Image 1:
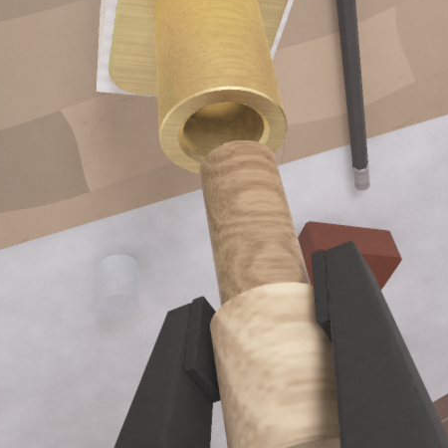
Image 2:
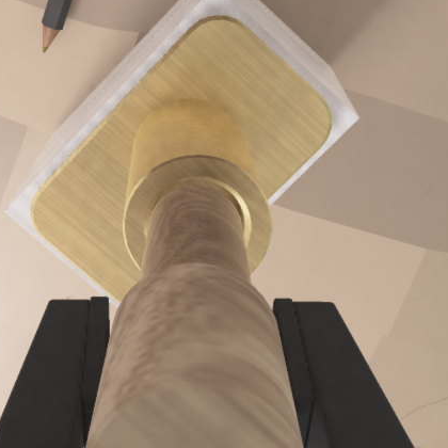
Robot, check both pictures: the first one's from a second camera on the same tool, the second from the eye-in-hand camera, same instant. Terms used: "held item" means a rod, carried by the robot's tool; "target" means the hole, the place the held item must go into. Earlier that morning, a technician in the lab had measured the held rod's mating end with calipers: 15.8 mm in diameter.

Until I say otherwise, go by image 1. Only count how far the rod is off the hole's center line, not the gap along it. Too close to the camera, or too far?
Too far.

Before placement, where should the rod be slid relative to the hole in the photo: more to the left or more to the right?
It should be slid more to the left.

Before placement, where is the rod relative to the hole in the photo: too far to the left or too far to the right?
It's too far to the right.

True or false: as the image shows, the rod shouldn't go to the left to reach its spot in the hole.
False

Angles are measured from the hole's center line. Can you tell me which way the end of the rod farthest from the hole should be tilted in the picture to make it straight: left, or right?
Left

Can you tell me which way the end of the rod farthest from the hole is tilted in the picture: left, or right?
Right

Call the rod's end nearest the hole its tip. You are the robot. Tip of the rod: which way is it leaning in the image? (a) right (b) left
b
